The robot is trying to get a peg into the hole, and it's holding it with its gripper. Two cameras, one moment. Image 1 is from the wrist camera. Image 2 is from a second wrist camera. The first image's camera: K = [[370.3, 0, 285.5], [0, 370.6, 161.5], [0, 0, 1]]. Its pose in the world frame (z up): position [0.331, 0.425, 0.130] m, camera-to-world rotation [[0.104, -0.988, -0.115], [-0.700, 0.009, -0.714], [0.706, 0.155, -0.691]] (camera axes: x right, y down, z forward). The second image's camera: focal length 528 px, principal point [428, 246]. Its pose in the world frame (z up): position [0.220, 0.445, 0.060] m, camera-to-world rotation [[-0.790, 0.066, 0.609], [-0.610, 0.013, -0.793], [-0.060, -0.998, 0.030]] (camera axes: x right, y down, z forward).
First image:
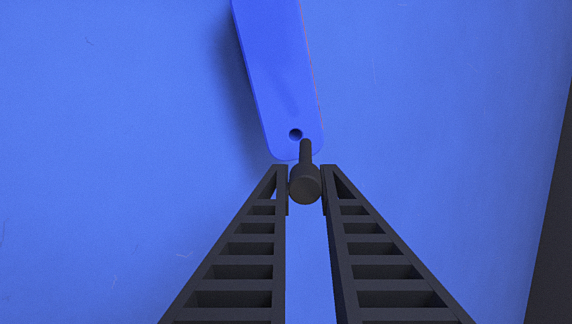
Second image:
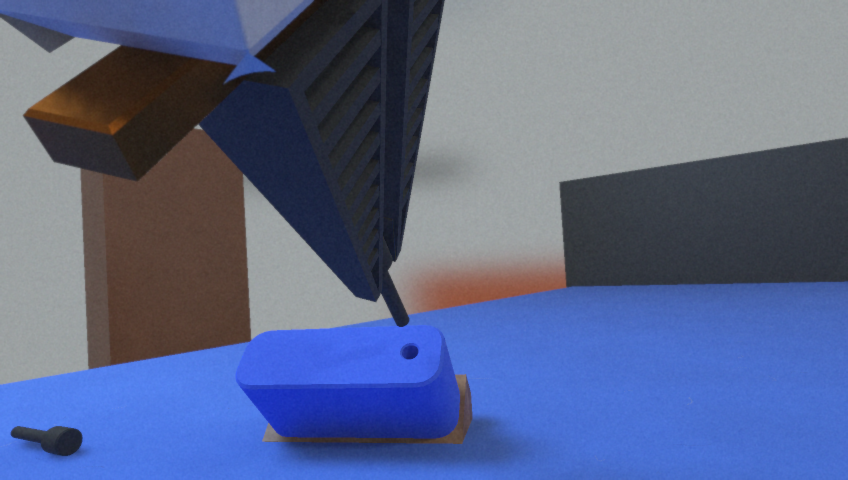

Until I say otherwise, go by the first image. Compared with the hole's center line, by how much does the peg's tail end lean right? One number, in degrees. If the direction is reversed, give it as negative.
-4
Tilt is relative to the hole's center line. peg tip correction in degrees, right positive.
-4
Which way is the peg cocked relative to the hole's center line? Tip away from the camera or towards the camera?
away
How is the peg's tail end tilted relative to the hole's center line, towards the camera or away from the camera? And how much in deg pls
2° towards
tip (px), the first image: [305, 143]
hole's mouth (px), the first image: [295, 135]
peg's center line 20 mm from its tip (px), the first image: [305, 166]
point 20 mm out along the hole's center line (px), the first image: [297, 156]
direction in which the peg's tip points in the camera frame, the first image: [0.05, -0.40, 0.92]
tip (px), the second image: [402, 320]
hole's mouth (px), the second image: [409, 351]
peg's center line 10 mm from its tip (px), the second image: [393, 301]
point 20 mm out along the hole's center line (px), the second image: [395, 310]
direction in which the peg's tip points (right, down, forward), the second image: [0.23, 0.67, 0.71]
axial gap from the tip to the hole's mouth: 10.9 mm
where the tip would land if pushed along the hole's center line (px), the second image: [410, 342]
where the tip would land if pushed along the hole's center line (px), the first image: [303, 132]
